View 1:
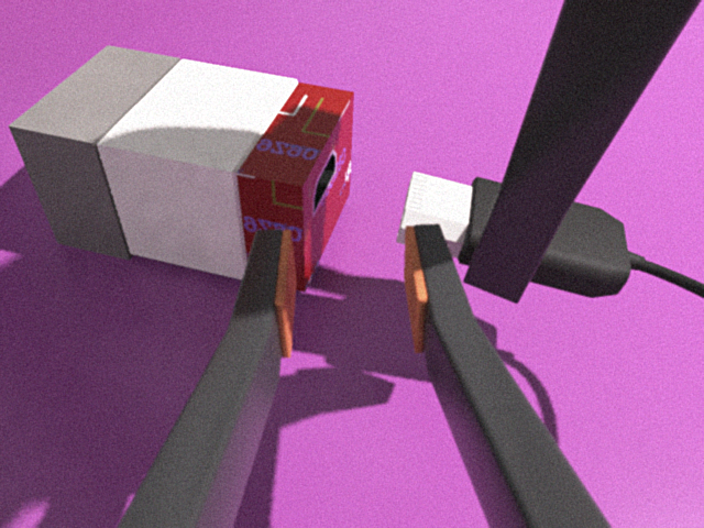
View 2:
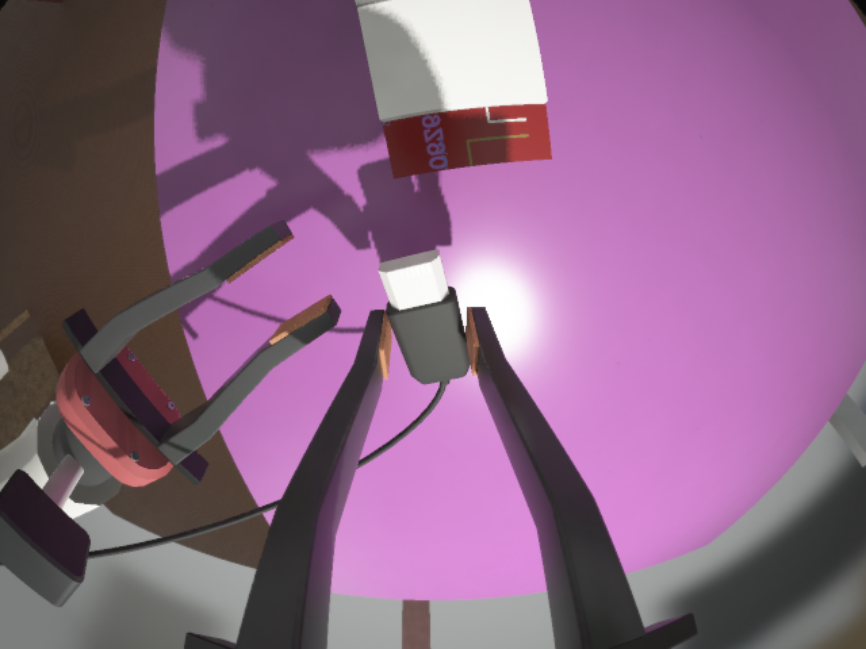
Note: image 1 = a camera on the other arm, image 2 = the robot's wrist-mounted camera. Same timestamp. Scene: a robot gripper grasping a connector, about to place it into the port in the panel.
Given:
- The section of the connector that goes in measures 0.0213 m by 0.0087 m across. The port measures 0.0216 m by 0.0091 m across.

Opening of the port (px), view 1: [325, 179]
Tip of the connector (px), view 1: [405, 202]
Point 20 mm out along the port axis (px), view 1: [389, 192]
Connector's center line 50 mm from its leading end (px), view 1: [596, 252]
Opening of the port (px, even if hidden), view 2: [453, 166]
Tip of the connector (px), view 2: [408, 261]
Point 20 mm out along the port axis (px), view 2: [462, 219]
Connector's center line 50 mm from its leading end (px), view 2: [440, 364]
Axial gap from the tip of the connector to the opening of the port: 27.8 mm
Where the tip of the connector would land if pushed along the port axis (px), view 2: [391, 180]
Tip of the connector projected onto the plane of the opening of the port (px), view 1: [301, 181]
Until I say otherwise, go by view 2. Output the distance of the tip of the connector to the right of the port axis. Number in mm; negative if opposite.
-20.9
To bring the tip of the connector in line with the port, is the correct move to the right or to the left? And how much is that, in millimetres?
Right, 20.9 mm
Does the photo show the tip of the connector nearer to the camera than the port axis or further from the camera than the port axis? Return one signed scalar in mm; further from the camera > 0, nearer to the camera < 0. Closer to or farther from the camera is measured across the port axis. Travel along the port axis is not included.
-14.1
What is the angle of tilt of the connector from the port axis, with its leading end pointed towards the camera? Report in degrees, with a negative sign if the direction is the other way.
7
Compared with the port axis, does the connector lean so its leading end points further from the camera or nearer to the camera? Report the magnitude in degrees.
Nearer, 7 deg
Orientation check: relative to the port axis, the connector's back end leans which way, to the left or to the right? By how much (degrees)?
Right, 4 deg
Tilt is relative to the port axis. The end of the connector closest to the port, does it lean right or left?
It leans left.
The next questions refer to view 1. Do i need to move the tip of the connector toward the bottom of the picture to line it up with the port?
No
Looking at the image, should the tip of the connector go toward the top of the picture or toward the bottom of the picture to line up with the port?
Up
